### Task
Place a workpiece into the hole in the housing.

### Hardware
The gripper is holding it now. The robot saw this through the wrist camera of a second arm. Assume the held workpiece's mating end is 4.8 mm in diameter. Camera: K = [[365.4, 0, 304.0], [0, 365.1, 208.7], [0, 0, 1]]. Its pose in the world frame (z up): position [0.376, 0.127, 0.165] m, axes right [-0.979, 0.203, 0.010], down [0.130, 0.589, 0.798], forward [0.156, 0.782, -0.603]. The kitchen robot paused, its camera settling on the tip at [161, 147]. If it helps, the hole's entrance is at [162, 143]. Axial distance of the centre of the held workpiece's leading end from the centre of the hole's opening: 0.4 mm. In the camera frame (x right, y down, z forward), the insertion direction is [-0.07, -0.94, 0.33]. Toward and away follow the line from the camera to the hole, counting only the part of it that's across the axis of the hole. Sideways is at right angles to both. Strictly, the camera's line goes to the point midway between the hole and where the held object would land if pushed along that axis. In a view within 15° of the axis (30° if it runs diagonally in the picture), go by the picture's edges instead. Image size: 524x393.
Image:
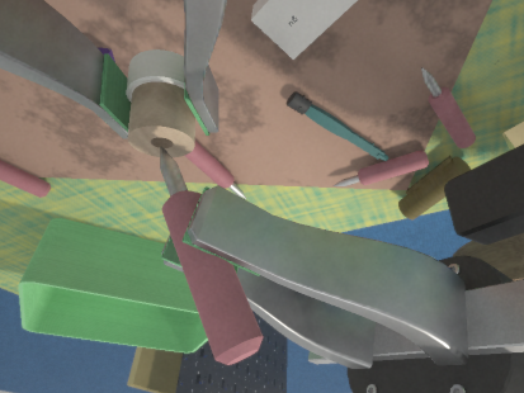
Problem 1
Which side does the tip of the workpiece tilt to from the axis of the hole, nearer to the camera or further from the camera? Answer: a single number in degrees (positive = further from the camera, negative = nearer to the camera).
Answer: 14
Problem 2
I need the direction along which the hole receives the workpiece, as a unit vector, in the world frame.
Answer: [0.00, -0.31, -0.95]
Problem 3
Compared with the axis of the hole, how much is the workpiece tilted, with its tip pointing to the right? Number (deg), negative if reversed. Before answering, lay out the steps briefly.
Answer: Tip at [161, 147]
50 mm back along its center line: [223, 307]
If it were straight, that would be at [149, 332]
The difference has a component of 69.8 px to the right
At about 4.46 px/mm, that's 69.8 / 4.46 = 15.7 mm
Its rear end leans asin(15.7 / 50) = 18° that way, so its tip points to the left
=> -18
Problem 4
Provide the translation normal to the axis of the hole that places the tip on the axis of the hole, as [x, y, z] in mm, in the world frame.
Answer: [-1.0, -1.2, 0.4]
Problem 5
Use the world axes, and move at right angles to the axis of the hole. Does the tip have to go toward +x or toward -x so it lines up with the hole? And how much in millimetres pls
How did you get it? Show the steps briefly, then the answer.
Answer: Move to the right ≈ 0.2 mm, along [-0.84, 0.52, -0.17]
Move further from the camera ≈ -1.6 mm, along [0.54, 0.80, -0.26]
x: 0.2 × -0.84 + -1.6 × 0.54 = -1.0 mm
=> -x, 1.0 mm
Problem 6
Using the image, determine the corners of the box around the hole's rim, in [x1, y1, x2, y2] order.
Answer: [150, 137, 173, 148]
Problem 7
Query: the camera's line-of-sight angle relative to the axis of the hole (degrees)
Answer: 61°
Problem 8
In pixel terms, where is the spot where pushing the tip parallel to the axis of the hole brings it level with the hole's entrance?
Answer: [161, 145]
